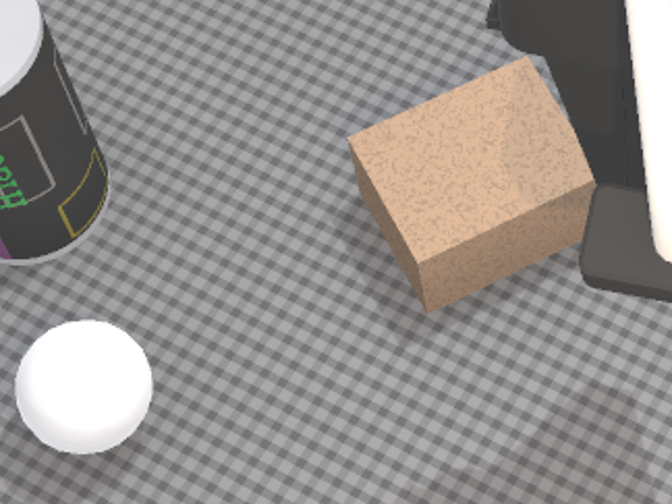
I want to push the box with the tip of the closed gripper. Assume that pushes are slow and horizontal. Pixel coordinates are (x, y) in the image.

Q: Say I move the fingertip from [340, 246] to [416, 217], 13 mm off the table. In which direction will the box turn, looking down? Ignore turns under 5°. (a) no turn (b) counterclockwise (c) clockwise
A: a
